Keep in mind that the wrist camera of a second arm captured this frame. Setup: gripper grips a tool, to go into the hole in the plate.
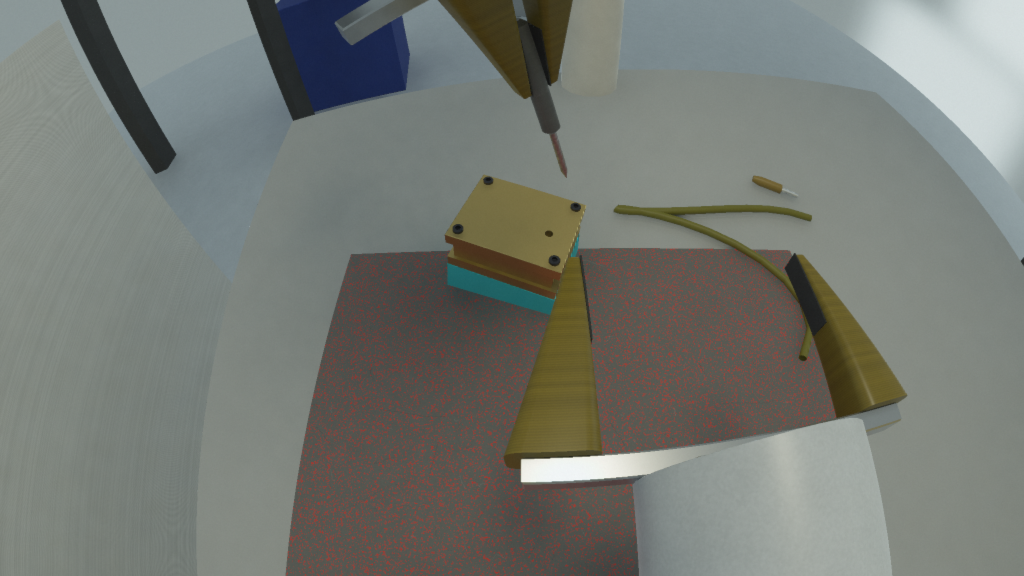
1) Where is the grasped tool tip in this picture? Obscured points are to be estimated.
(566, 177)

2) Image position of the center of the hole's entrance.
(549, 233)

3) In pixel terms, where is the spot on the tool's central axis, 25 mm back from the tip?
(553, 136)

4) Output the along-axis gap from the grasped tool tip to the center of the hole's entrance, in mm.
41.6

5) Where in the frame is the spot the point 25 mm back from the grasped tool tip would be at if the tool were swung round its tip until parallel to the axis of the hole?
(574, 135)

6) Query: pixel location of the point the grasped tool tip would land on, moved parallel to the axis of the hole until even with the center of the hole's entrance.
(555, 234)

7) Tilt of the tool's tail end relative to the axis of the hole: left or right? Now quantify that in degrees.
20° left

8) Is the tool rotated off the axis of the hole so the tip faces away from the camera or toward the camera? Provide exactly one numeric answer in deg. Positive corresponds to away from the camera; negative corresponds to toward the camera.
5

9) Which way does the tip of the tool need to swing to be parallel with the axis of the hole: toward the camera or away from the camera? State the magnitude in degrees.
5° toward
